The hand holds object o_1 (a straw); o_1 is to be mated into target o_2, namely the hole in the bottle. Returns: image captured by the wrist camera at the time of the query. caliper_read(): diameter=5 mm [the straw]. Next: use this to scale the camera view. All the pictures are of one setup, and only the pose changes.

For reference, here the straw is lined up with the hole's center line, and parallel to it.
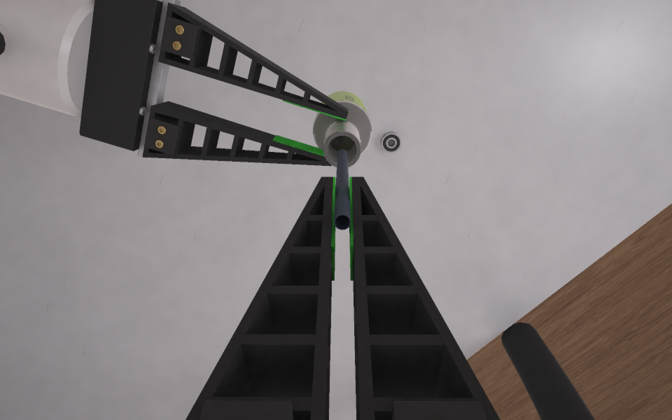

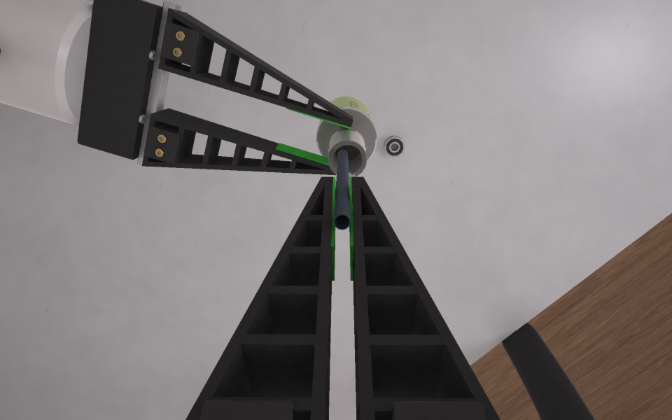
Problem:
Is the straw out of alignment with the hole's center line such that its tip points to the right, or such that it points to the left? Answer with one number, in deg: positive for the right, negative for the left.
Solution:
0

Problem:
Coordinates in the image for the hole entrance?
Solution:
(347,159)

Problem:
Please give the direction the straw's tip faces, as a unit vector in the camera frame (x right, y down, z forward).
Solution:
[0.02, -0.33, 0.94]

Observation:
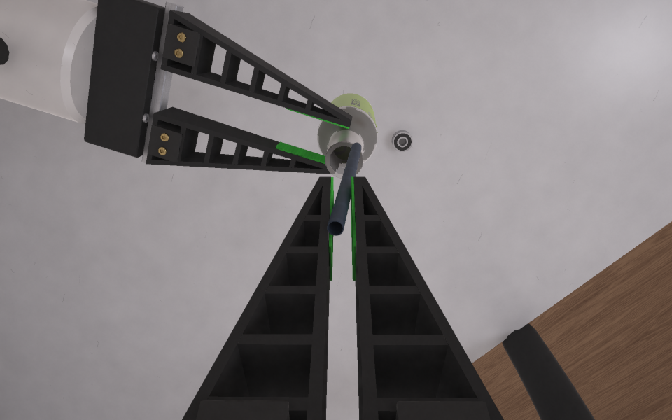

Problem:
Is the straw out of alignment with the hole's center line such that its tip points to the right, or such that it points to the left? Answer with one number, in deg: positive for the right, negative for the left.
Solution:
3

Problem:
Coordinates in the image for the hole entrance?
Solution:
(344,160)

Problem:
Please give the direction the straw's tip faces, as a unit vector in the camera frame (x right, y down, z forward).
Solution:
[0.11, -0.38, 0.92]

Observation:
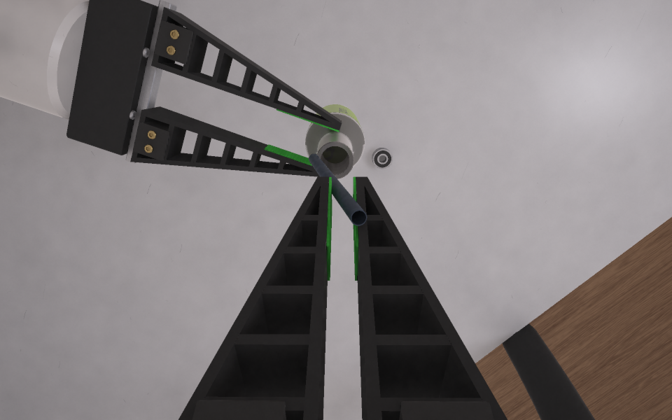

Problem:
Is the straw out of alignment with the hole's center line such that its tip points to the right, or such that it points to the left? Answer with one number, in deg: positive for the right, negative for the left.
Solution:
-11

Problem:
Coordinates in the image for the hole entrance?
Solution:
(334,160)

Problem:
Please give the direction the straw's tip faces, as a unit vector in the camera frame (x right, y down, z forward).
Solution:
[-0.19, -0.29, 0.94]
